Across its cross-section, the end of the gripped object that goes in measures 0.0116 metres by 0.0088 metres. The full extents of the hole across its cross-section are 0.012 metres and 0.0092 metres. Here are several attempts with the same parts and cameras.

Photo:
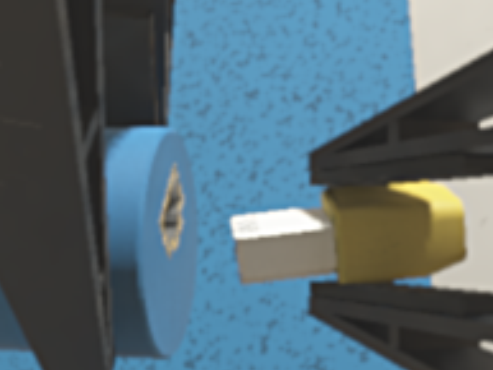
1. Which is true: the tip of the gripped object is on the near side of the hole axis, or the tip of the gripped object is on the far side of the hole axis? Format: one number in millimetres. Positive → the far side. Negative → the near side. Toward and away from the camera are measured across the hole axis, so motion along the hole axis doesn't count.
-1

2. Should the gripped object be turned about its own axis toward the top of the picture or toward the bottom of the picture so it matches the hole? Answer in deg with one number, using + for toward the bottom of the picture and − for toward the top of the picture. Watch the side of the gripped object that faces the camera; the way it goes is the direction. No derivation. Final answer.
32

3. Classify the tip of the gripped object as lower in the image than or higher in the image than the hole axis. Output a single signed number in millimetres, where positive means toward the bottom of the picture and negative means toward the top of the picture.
6
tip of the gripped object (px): (235, 247)
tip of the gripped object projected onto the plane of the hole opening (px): (169, 246)
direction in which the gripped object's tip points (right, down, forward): [-0.99, 0.12, 0.11]

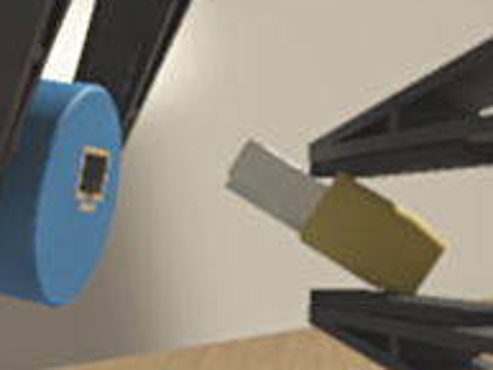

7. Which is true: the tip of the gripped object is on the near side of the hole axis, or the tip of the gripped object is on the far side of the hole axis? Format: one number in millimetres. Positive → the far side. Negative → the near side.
-1

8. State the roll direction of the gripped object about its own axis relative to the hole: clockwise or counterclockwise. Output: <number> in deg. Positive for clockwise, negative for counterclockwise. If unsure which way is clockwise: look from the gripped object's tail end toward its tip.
0

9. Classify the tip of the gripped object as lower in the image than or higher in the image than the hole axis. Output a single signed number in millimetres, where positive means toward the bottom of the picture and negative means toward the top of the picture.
-7
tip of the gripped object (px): (244, 158)
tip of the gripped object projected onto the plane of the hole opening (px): (98, 133)
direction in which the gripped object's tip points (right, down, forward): [-0.79, -0.53, 0.30]

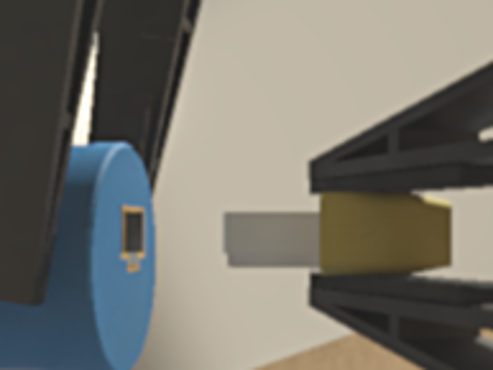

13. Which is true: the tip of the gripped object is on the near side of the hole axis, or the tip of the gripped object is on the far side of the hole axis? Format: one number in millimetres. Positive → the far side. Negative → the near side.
0

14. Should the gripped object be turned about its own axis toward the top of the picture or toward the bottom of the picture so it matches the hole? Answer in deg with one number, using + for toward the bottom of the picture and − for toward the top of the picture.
0

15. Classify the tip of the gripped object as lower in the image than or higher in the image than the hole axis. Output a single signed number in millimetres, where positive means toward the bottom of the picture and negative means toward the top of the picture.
0
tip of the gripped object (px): (229, 232)
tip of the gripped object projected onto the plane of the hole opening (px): (133, 232)
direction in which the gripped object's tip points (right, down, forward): [-0.95, 0.00, 0.30]

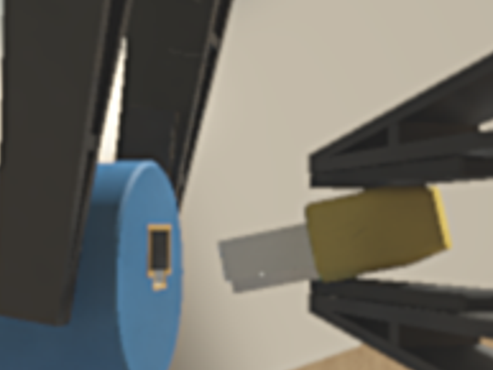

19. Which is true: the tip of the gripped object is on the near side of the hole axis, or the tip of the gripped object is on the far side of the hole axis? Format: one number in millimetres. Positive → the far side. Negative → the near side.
0

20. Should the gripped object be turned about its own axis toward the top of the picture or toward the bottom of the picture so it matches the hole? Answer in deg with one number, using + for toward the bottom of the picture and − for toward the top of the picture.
0

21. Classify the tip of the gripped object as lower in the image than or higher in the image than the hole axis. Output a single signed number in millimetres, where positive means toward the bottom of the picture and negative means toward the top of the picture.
2
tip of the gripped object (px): (230, 260)
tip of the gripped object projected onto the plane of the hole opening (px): (160, 259)
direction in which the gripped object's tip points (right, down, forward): [-0.90, 0.21, 0.38]

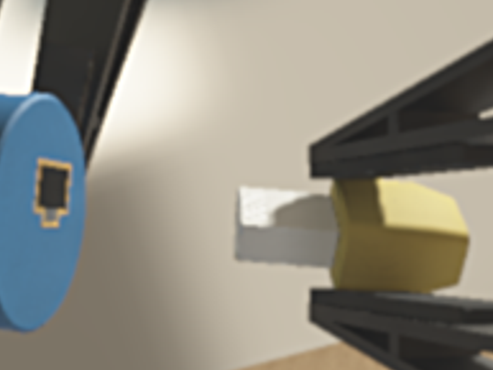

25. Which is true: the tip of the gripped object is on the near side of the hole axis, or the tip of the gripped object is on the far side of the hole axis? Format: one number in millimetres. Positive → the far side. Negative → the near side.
6

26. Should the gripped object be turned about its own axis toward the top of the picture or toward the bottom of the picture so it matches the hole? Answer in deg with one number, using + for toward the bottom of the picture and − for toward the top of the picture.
-30

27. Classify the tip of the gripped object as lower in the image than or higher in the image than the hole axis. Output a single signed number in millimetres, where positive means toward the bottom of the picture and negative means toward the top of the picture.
3
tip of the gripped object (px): (237, 222)
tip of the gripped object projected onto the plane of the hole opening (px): (64, 208)
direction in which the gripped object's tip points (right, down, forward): [-0.99, -0.08, 0.06]

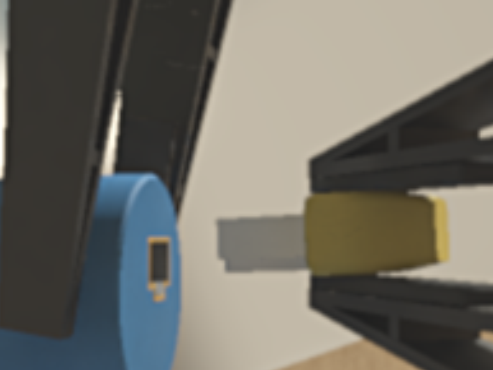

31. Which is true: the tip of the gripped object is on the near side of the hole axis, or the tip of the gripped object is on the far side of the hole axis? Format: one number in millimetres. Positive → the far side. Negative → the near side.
0

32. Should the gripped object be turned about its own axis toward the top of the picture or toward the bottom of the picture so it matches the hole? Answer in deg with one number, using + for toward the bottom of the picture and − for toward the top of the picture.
1

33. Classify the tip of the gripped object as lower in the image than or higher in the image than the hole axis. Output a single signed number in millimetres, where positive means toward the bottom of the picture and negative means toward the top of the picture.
-4
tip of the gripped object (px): (228, 239)
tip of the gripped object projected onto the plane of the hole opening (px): (159, 239)
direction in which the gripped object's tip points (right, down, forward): [-0.89, 0.06, 0.45]

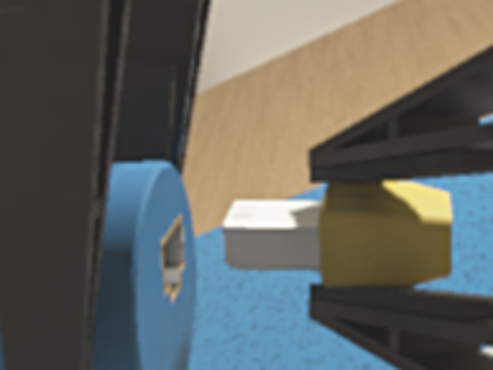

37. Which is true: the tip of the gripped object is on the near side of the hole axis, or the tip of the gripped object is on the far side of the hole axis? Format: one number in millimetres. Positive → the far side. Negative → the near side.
12

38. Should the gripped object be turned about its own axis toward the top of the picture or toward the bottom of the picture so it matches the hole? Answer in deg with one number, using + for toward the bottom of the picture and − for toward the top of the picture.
-3

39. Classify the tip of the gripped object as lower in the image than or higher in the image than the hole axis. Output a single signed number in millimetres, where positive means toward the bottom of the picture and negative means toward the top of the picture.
-4
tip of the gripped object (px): (229, 232)
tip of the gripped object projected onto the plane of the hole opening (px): (190, 232)
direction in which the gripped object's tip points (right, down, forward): [-0.95, 0.00, 0.30]

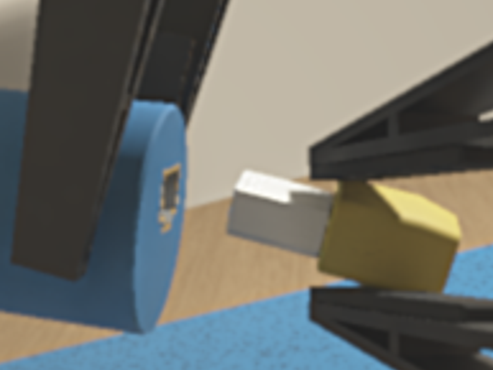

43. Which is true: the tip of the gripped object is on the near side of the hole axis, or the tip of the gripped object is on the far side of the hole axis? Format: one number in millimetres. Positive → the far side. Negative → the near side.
-3

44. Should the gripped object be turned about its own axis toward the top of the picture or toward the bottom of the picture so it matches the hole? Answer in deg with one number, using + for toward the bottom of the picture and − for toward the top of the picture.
-8

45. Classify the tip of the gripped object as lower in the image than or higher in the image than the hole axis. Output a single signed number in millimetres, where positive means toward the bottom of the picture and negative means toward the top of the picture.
0
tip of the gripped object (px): (235, 198)
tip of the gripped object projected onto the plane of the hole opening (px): (166, 190)
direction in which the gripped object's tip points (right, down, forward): [-0.95, -0.25, 0.20]
